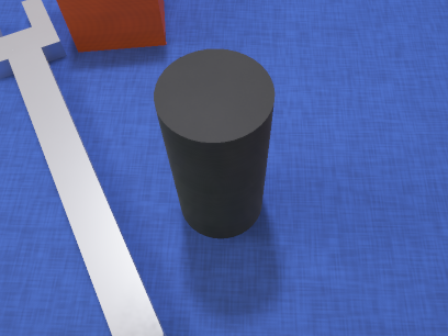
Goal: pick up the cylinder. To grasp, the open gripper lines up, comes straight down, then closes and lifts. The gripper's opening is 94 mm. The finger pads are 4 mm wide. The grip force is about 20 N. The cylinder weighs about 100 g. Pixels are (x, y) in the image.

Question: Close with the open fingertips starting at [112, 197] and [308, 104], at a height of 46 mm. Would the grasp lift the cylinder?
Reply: Yes.
